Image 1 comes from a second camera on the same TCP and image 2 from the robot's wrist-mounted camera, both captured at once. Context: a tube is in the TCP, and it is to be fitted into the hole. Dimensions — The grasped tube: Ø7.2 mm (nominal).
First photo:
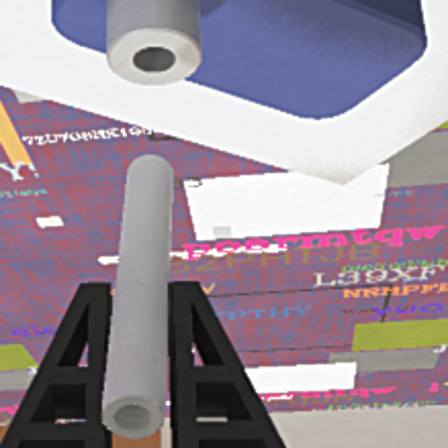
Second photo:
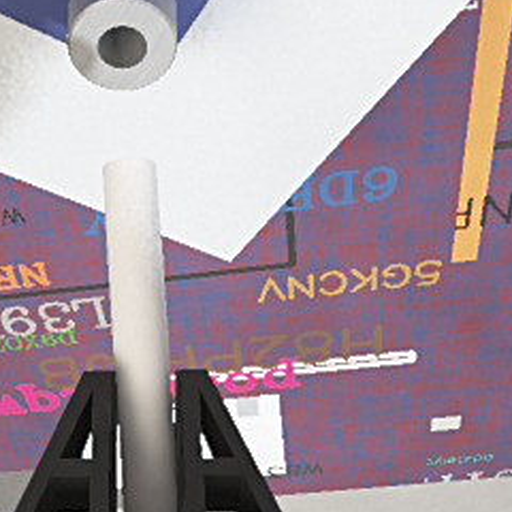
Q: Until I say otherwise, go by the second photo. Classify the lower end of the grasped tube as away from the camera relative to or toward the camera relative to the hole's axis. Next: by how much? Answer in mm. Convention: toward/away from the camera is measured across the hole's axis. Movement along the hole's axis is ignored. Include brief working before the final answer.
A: The second photo: leading end at (129, 166), hole at (122, 47)
The first photo: leading end at (150, 174), hole at (154, 59)
Let g be the gap along the axis, d the offset away from the second photo's camera, and s the offset to the right in the second photo
s ≈ 1.0 mm
In the second photo it looks 15.1 mm out along the axis: 0.58 g + 0.82 d = 15.1
In the first photo it looks 17.6 mm out along the axis: 0.81 g - 0.59 d - 0.03 s = 17.6
Solving: g = 23.2 mm, d = 2.0 mm
So: 2.0 mm away
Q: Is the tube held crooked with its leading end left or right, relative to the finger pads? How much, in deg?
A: 3° left
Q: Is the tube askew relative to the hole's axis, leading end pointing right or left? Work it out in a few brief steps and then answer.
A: Leading end at (129, 166)
30 mm back along its center line: (144, 391)
If it were straight, that would be at (129, 344)
The difference has a component of 16.2 px right
At about 8.29 px/mm, that's 16.2 / 8.29 = 2.0 mm
Its tail end leans asin(2.0 / 30) = 4° that way, so its leading end points left
So: left
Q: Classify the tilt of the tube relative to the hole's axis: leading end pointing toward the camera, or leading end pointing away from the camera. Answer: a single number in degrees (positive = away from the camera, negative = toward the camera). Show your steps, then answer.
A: If it were straight, the tube would be seen about 42° from end-on
It's seen about 71° from end-on
Its tail end leans 71 - 42 = 29° away from the camera, so its leading end points toward the camera
So: -29
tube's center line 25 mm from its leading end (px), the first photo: (143, 271)
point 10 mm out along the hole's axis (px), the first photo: (155, 109)
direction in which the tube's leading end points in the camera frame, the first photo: [0.06, -0.59, 0.80]
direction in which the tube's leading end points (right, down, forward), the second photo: [-0.06, -0.98, 0.17]
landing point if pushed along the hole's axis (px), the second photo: (129, 59)
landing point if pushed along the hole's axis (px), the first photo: (148, 52)
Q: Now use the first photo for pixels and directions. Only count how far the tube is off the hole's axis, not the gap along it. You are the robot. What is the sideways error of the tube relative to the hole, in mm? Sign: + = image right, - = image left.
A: -1.0 mm
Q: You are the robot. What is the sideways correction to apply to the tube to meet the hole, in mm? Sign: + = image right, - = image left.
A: +1.0 mm
